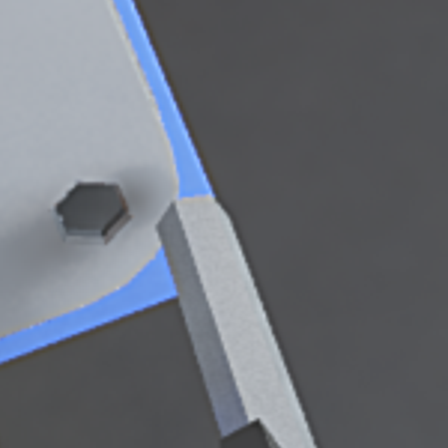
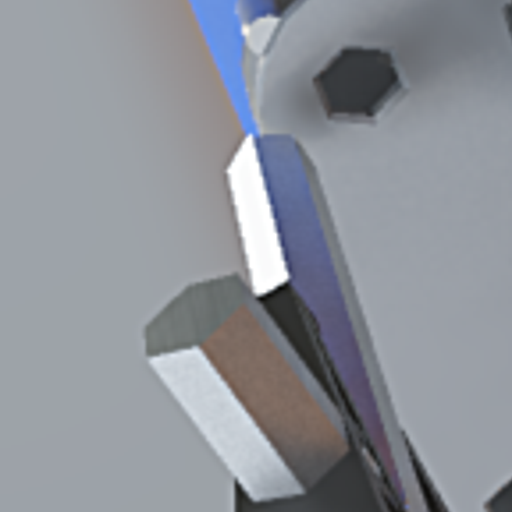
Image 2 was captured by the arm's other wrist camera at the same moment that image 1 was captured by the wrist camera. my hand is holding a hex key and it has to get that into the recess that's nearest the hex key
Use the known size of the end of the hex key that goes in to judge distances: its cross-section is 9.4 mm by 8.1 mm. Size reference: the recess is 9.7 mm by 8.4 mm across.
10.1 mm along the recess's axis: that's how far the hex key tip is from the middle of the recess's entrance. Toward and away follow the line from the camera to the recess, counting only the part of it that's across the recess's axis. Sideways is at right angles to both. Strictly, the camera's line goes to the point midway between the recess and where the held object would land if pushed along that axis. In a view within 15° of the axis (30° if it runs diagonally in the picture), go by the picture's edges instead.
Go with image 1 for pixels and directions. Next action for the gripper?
Tilt the hex key's back end 4.6° towards the camera, pivoting on its tip. Twist it 11.7° clockwise, as seen from its back end. Shift the hex key 12 mm left and 2 mm away from the camera. Then guide it straight in.
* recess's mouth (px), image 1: [90, 213]
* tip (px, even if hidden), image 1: [191, 219]
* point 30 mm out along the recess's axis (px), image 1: [122, 350]
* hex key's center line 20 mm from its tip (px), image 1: [226, 321]
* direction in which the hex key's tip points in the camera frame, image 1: [-0.09, -0.60, 0.80]
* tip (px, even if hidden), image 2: [271, 166]
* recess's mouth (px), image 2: [361, 84]
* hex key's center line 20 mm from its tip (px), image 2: [293, 246]
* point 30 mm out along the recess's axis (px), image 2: [417, 214]
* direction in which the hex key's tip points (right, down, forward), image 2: [0.06, -0.35, 0.94]
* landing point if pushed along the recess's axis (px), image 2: [259, 124]
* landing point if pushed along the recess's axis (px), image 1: [177, 178]
